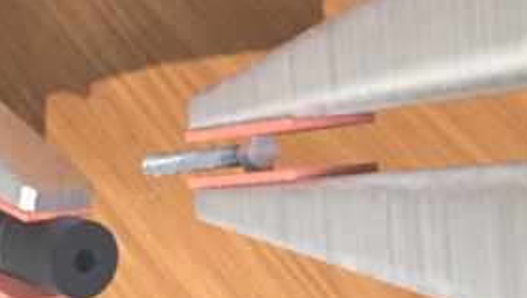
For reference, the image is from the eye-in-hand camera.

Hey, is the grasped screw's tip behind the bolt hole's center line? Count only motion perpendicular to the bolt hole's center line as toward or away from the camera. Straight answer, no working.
no

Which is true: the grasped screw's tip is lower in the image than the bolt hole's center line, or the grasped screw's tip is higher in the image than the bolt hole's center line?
higher

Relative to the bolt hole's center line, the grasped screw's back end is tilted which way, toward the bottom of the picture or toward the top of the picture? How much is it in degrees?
up, 10°

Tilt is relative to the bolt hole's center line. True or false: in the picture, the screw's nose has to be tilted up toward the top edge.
True

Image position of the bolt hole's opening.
[84, 260]

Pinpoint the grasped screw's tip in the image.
[150, 165]

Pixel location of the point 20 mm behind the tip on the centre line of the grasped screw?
[249, 154]

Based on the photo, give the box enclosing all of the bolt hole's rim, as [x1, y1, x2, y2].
[74, 248, 95, 272]

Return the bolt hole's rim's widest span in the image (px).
25 px

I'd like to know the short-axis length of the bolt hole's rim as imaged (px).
20 px

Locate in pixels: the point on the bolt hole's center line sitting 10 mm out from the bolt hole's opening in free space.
[123, 273]

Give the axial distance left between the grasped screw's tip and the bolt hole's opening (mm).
17 mm

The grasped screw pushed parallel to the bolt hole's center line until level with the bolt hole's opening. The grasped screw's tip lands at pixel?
[83, 152]

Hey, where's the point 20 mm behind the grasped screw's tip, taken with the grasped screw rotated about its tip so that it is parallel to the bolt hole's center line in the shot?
[246, 183]

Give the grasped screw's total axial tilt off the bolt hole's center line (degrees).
11°
